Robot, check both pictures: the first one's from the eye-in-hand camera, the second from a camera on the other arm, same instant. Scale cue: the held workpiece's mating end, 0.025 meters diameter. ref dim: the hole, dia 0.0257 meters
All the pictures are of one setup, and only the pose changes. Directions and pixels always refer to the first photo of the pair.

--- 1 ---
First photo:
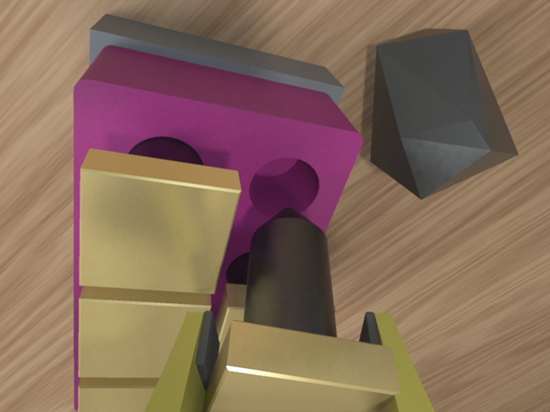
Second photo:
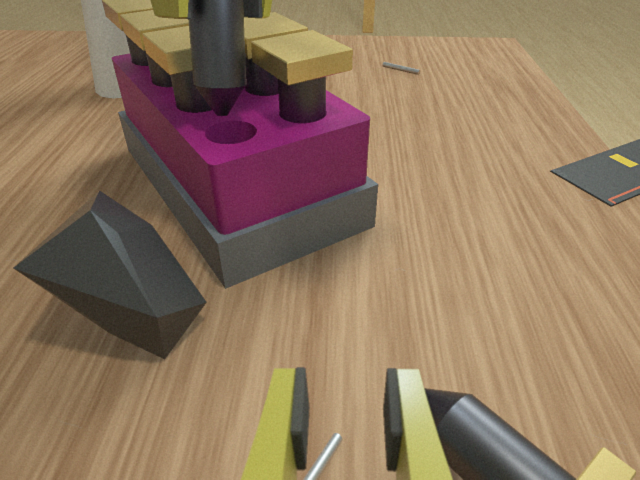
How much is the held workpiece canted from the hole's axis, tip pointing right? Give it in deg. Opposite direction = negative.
+12
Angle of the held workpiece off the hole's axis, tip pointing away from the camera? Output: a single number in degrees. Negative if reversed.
-4
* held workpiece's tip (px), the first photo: [288, 213]

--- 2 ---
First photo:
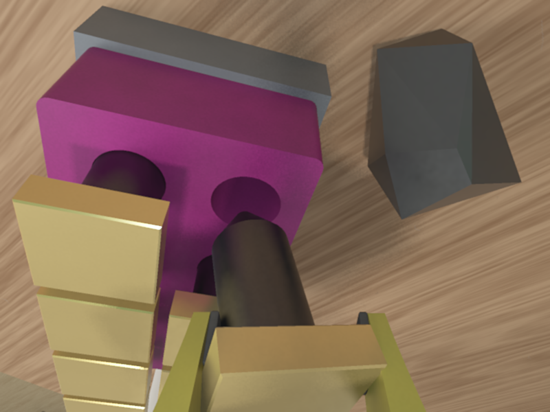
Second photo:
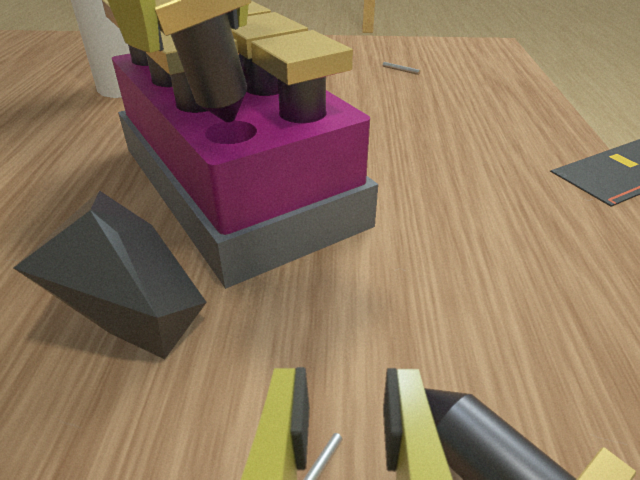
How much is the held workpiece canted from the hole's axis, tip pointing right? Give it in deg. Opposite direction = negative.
-12
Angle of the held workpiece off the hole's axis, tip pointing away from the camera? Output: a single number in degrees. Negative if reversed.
+3
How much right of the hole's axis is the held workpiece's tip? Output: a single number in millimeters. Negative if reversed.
-0.1
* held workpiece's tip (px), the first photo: [244, 217]

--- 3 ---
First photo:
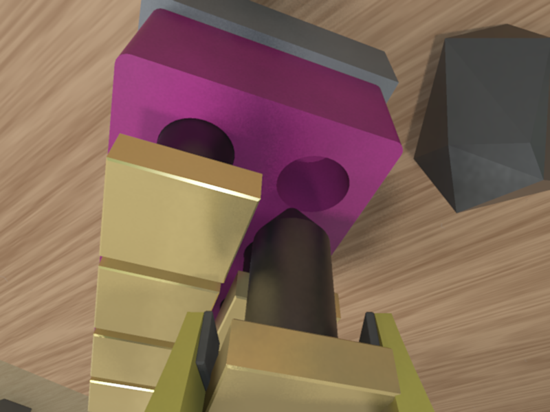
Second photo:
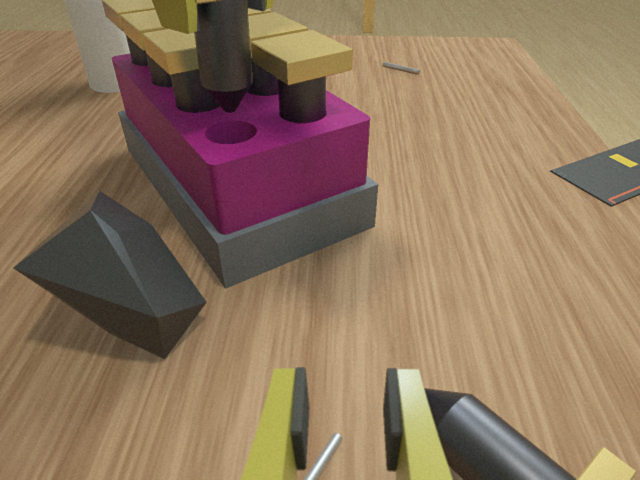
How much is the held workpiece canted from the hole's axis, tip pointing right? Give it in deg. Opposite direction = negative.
+1
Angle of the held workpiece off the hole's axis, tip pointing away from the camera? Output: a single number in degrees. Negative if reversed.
+1
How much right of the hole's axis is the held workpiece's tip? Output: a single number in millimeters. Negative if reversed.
-7.8
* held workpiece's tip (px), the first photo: [291, 213]

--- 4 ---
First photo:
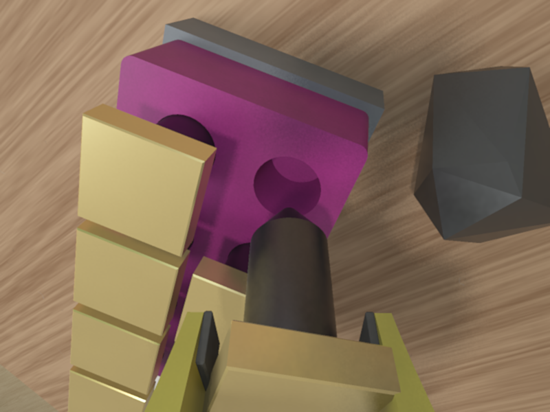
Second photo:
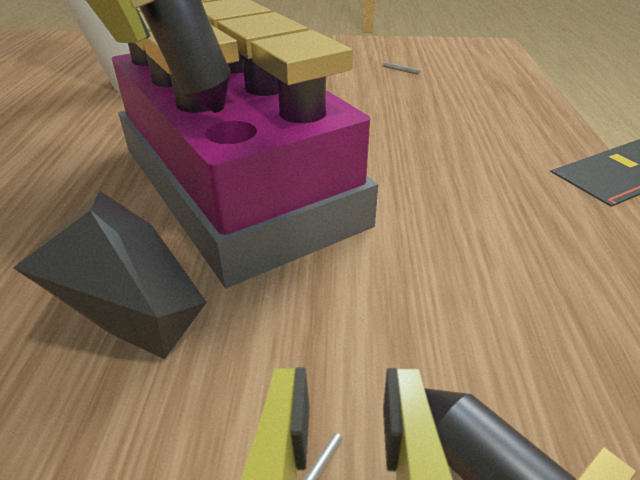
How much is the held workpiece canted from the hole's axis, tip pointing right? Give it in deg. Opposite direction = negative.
-14
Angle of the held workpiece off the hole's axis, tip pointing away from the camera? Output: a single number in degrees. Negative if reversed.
-9
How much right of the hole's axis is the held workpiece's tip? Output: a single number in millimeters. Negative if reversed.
+4.0
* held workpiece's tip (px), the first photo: [288, 213]
